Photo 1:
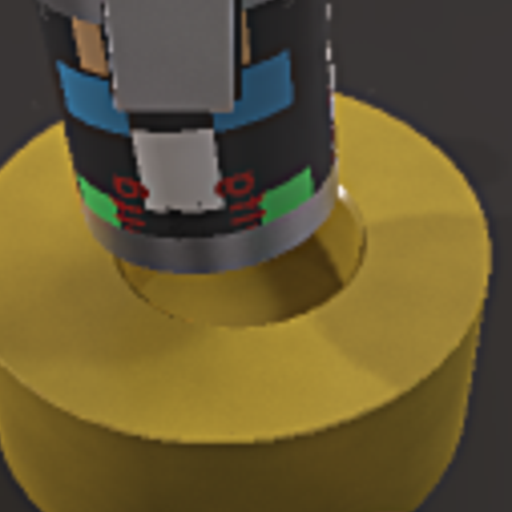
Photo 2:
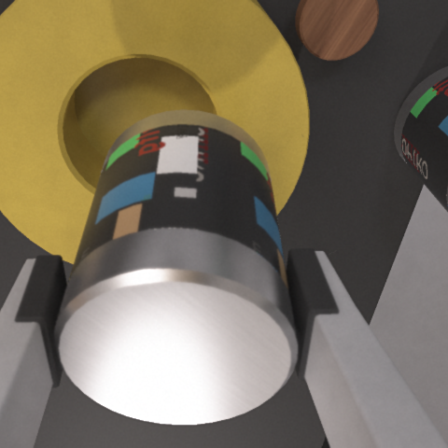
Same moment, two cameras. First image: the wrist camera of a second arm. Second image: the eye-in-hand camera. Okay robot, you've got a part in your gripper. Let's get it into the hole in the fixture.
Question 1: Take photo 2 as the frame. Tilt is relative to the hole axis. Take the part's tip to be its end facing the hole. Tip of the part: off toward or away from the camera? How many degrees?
Toward, 5°

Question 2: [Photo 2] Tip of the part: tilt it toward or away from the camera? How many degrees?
Away, 5°

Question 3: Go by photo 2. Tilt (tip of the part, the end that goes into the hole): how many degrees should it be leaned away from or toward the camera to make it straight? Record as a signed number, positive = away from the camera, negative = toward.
5°

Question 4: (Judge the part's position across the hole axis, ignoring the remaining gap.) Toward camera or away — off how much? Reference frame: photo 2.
5.3 mm away from the camera.

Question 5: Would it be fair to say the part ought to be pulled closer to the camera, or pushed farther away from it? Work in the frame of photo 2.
pulled

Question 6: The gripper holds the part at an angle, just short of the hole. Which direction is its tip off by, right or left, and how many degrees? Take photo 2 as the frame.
Right, 4 degrees

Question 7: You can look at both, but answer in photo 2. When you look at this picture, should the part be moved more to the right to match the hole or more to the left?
left
